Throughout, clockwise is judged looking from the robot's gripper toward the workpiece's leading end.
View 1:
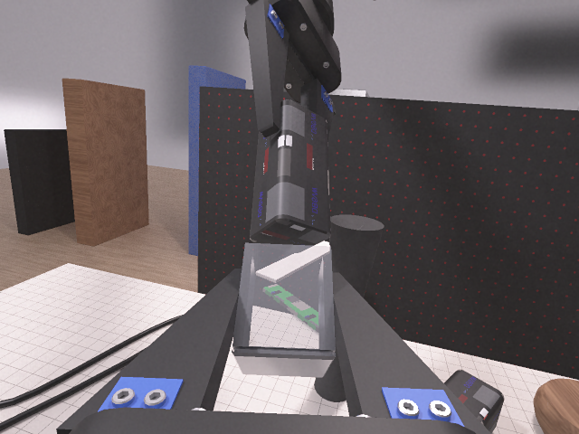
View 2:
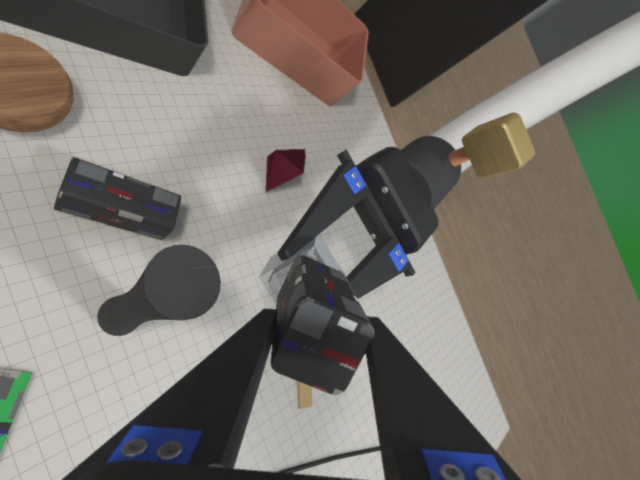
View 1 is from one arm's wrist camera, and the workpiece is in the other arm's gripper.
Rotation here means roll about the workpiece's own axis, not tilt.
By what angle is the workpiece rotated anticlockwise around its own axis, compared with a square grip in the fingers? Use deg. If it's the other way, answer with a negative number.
-21.7
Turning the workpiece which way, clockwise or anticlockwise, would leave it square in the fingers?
anticlockwise
